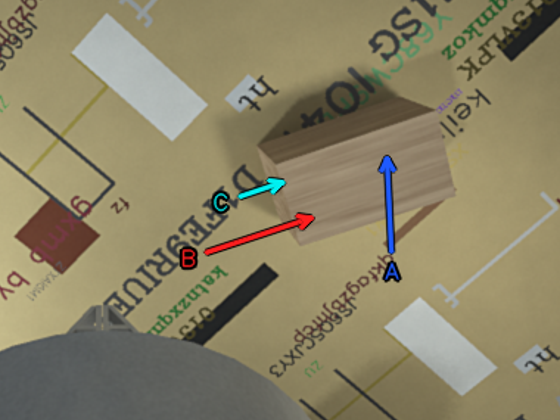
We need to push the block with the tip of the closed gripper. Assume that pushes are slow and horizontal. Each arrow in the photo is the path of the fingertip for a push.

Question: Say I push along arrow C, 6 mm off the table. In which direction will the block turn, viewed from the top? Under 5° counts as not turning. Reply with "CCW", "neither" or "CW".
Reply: neither
